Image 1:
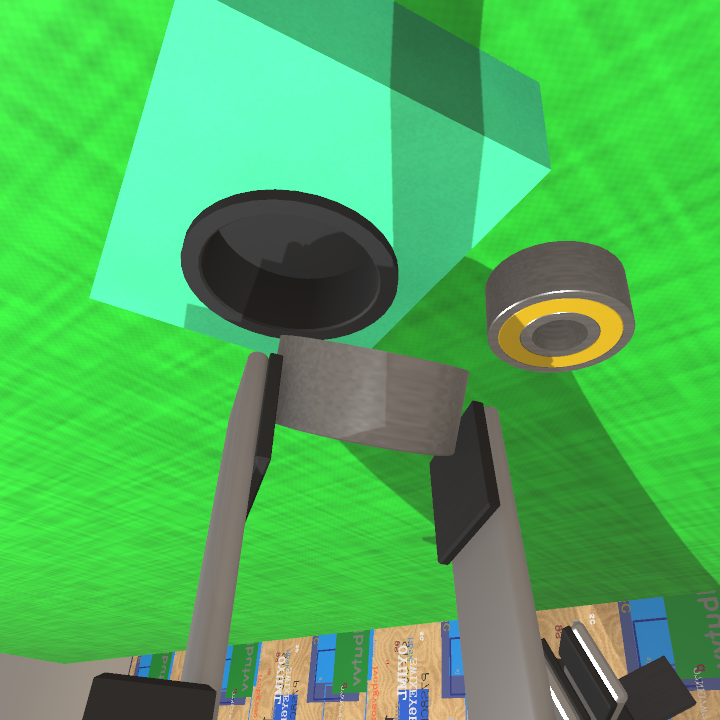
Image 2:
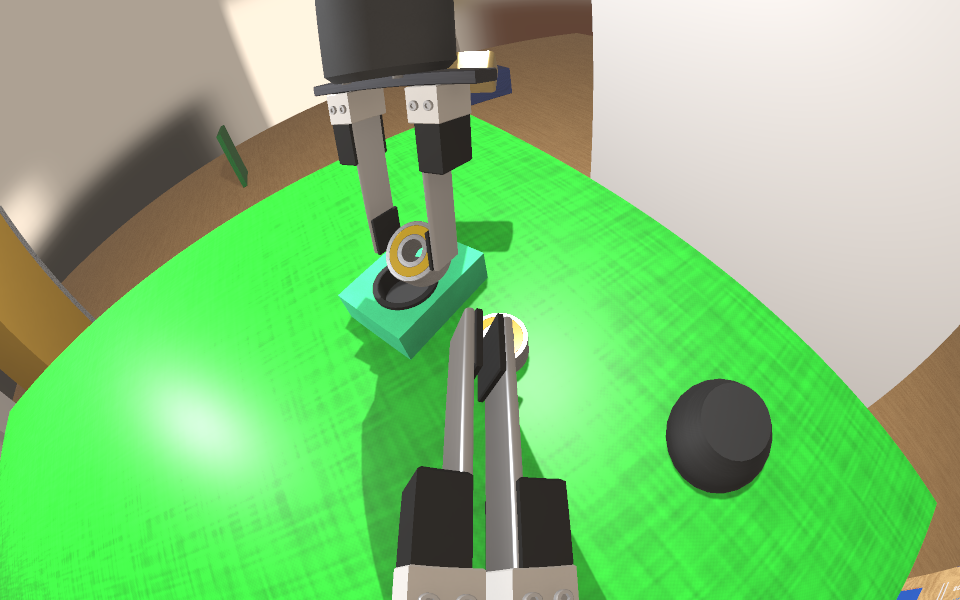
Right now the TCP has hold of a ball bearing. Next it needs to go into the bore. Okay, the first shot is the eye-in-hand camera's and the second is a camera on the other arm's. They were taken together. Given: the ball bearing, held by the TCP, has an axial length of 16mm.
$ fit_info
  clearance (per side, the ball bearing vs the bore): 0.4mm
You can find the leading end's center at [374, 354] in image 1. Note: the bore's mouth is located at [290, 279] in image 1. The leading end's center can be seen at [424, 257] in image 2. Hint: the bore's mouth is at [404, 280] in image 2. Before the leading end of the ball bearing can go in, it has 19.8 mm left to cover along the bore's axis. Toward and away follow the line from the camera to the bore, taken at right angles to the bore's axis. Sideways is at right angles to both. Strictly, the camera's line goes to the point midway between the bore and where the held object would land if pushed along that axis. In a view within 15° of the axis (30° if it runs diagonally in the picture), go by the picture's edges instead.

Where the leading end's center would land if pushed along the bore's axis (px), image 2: [431, 278]
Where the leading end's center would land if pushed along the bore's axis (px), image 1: [379, 276]
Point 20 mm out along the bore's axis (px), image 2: [395, 259]
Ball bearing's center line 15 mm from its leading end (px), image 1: [360, 429]
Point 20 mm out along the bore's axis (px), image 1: [278, 356]
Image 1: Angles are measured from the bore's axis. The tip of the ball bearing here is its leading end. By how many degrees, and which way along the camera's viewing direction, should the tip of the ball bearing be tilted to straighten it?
31° away from the camera
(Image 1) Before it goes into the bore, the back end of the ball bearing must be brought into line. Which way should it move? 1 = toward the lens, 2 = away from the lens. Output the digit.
1
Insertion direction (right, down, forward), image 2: [0.14, 0.63, 0.76]
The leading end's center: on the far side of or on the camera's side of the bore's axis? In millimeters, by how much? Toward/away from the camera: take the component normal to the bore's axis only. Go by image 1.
Camera's side, 4.4 mm
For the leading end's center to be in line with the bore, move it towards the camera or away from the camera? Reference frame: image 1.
Away
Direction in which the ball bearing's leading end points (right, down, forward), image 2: [0.34, 0.16, 0.93]
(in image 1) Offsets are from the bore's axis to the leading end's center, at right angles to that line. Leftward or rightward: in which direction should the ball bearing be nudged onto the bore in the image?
Leftward
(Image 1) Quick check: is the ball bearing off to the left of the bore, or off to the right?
It's off to the right.
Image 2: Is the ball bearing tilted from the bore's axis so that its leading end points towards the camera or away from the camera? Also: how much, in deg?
Away, 23°
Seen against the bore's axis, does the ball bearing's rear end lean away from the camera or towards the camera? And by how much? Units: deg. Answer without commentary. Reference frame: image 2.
Towards, 23°
